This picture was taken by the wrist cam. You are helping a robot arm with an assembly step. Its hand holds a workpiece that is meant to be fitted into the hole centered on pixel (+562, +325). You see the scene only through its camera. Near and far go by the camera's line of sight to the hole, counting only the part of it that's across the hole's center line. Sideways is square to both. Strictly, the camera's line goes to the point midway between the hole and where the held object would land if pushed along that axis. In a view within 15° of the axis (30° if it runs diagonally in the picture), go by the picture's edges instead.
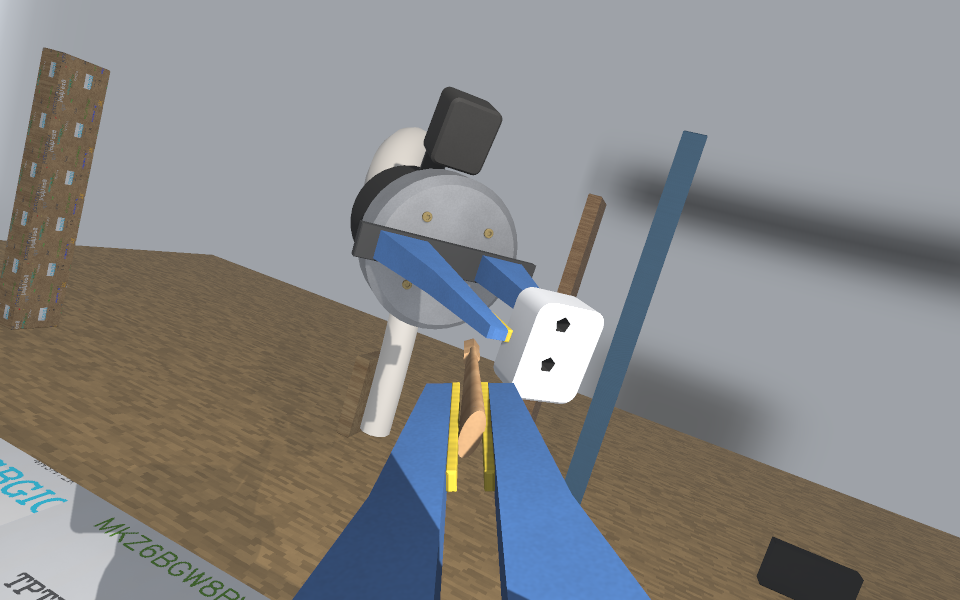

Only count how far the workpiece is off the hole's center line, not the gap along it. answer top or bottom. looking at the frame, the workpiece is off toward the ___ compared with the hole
bottom

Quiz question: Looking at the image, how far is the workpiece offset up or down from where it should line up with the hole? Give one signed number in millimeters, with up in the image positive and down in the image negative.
-23.9 mm

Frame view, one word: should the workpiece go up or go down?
up

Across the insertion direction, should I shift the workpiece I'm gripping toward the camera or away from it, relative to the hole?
I should shift it away from the camera.

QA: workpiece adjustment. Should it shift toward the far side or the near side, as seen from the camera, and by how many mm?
Far side, 19.9 mm

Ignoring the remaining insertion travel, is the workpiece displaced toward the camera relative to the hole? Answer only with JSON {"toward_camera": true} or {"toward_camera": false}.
{"toward_camera": true}

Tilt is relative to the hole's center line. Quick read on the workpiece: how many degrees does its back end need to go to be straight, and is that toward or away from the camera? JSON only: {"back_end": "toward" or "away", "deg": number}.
{"back_end": "away", "deg": 18}
